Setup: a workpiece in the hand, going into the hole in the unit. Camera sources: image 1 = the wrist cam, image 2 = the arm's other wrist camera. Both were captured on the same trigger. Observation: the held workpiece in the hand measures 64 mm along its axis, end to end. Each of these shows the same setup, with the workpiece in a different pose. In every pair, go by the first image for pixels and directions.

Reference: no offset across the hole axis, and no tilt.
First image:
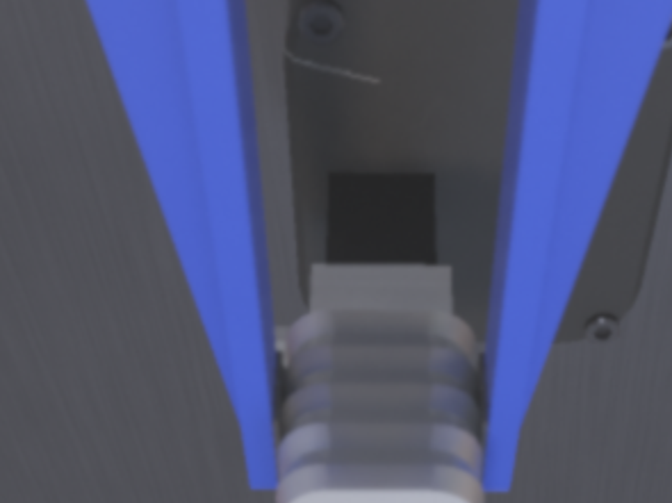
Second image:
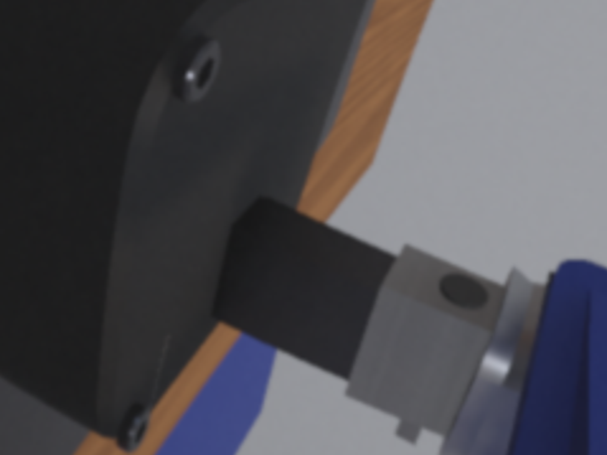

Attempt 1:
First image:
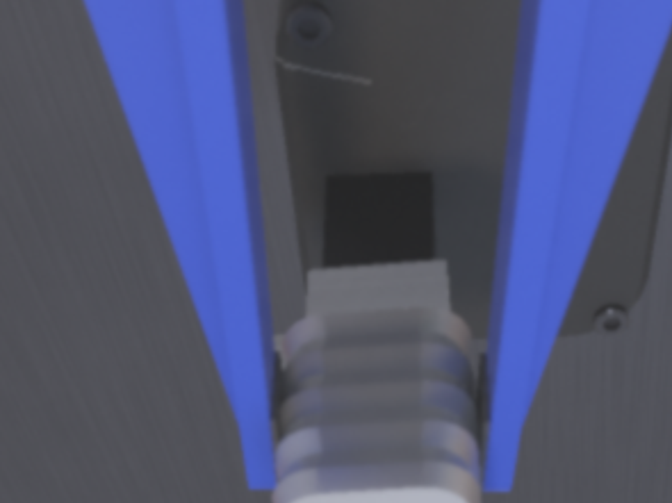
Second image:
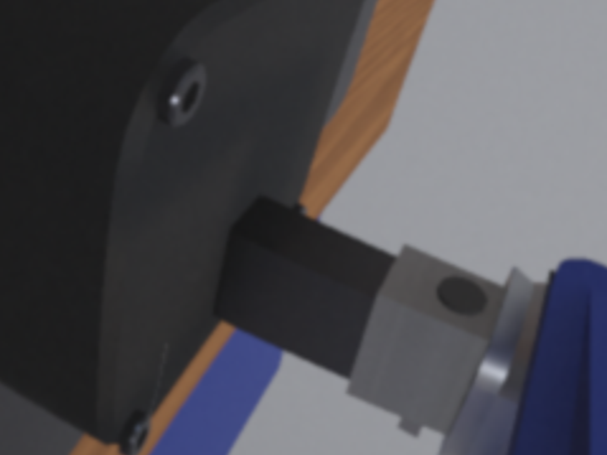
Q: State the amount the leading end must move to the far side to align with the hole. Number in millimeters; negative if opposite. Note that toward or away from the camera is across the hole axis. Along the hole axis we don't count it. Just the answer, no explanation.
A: 0.1
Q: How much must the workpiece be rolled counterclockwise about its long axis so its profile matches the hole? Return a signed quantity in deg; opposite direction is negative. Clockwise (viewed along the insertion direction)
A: -3
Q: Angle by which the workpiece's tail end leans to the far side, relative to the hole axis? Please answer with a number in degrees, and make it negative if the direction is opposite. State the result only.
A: 0
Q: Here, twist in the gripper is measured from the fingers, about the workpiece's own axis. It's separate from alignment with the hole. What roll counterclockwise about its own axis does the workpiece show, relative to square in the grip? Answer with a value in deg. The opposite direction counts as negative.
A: 6
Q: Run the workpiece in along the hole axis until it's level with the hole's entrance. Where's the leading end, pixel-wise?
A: [381, 201]

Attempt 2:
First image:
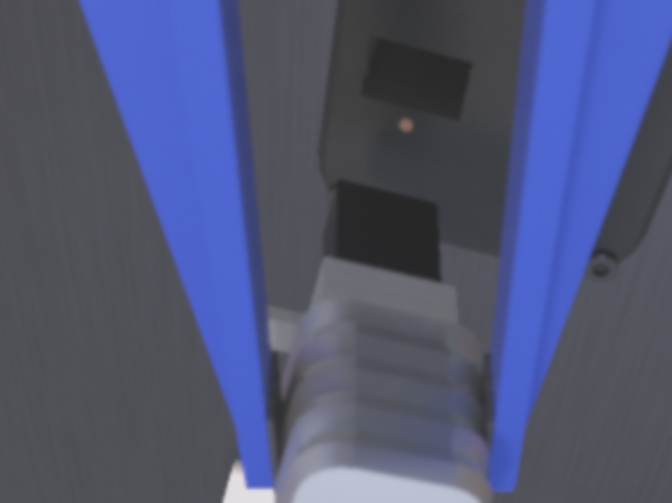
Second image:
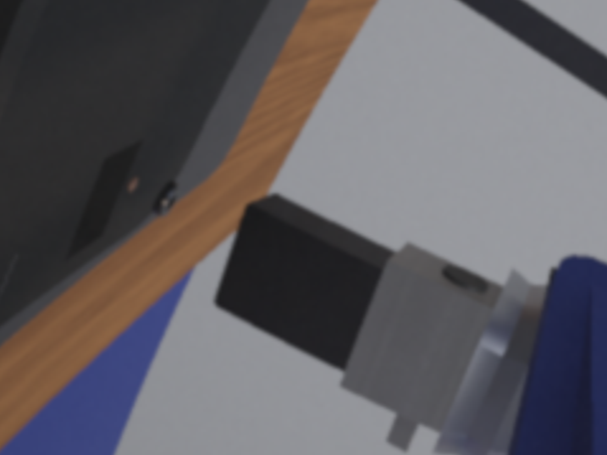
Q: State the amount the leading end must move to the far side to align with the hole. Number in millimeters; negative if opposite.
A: -12.3
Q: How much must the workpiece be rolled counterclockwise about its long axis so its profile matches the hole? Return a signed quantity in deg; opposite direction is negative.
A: 6
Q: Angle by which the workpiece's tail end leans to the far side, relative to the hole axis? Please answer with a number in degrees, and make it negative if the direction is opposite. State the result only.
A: -5
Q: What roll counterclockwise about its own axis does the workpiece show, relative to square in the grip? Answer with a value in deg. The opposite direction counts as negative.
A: -15
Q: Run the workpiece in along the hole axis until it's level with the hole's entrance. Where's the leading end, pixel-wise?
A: [398, 147]

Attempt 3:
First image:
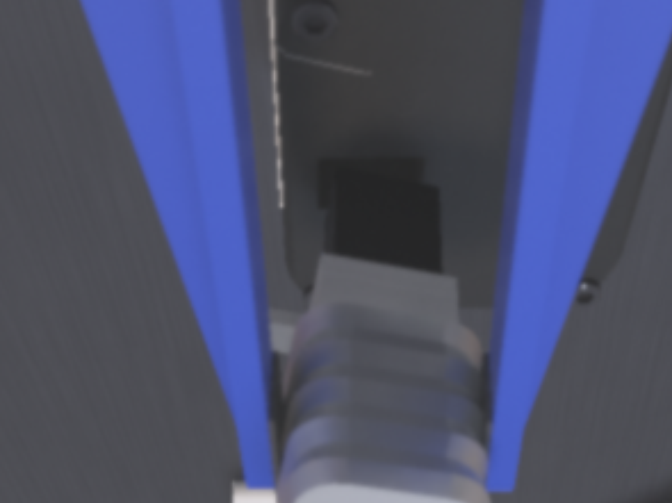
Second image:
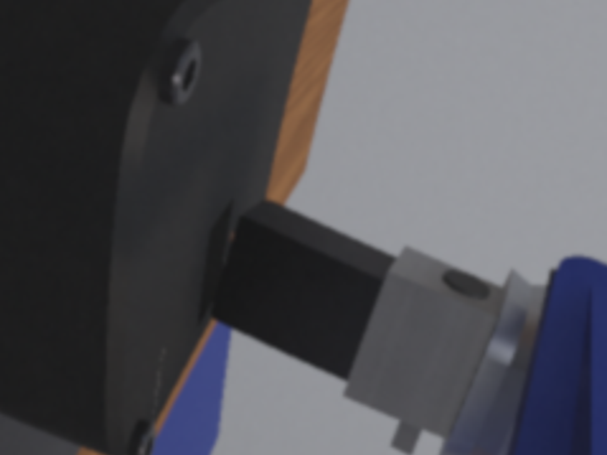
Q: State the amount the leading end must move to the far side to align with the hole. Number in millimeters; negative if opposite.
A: -1.1
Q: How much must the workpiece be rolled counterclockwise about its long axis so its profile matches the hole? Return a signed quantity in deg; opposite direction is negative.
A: 11
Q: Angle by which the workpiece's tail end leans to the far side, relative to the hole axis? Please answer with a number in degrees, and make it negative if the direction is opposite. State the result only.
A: -7
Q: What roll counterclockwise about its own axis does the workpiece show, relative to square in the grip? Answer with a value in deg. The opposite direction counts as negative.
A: -12
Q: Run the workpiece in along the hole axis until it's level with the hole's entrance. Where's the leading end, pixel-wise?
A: [380, 188]
